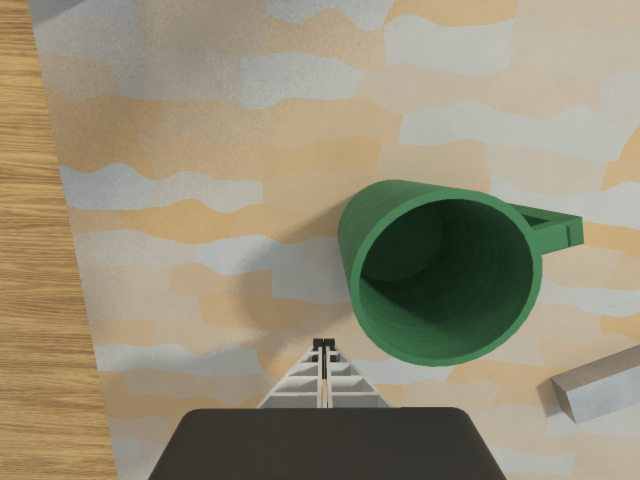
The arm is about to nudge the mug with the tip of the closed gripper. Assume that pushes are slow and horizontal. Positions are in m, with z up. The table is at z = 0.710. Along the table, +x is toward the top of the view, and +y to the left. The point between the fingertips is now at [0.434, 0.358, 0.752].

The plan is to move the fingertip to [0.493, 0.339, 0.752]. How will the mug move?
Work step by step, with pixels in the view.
The push goes from [323, 347] to [359, 254].
In the view, it goes mostly up.
The center of mass is at [418, 246].
The push's line passes left of the center of mass.
Pushing up, left of the center of mass, turns it clockwise.
Answer: It slides, and turns clockwise by about 25° (seen from above).
